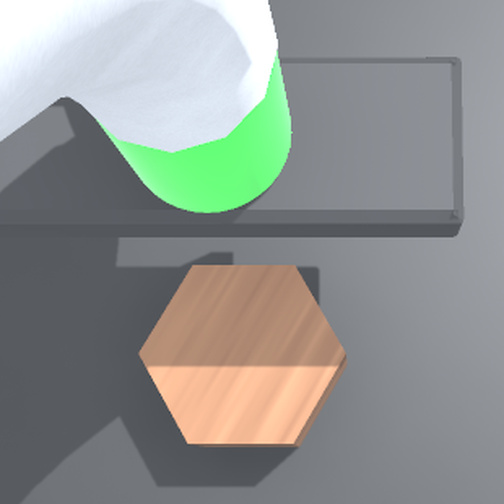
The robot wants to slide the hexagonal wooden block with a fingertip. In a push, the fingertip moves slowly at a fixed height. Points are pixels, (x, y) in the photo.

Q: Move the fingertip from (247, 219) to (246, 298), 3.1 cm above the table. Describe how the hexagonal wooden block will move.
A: It slides along with almost no turn.
